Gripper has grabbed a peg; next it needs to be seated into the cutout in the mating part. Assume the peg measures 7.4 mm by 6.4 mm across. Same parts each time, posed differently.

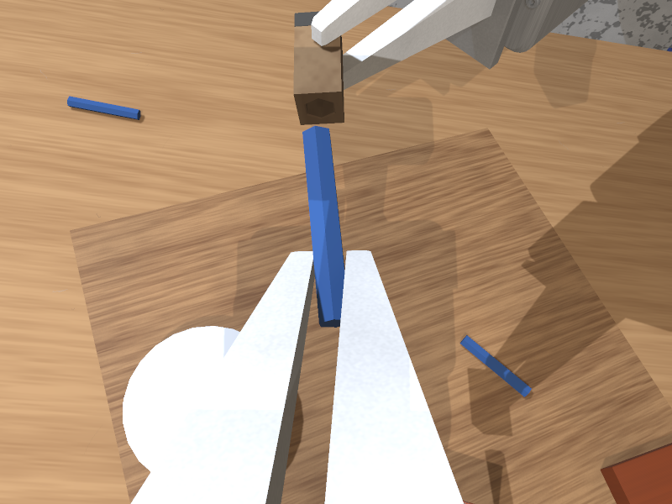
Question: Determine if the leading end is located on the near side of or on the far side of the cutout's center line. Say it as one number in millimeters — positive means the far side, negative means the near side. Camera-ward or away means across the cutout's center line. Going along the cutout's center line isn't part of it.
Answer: -2.1
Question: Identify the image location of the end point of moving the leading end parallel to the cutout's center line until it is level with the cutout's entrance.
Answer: (316, 103)
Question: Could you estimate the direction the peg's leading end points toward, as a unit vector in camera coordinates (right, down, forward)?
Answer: [-0.10, -0.93, 0.36]
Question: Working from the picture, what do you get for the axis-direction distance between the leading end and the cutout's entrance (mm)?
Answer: 8.8 mm

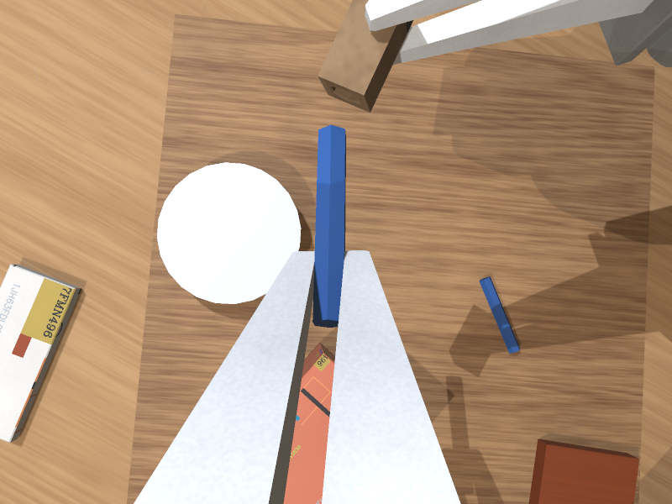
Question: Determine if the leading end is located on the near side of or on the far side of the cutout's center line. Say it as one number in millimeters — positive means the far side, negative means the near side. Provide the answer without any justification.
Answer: +3.3
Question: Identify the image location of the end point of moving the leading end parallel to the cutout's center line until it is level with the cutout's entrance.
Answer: (347, 100)
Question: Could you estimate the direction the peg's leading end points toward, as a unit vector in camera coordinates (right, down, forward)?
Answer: [0.01, -0.93, 0.36]
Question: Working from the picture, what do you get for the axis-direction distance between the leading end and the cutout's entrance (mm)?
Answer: 8.7 mm
